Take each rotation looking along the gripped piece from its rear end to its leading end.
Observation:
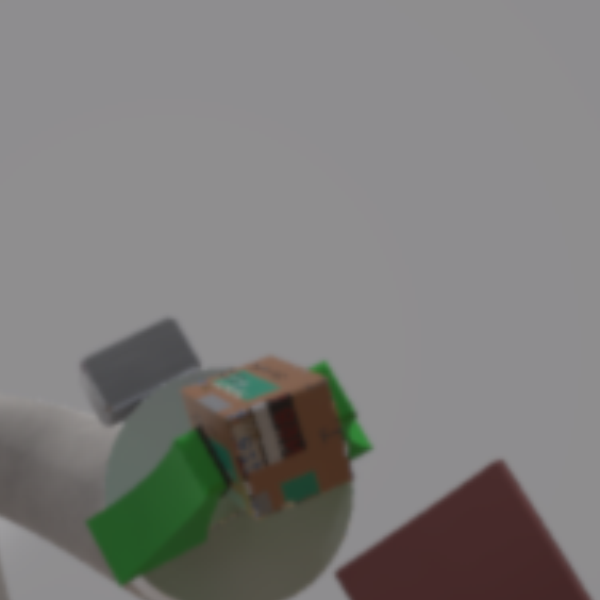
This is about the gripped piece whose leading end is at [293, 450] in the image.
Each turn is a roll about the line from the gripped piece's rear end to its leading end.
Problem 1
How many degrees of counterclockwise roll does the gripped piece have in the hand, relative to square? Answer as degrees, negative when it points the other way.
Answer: 7
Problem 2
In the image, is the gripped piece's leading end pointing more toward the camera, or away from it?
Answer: Toward
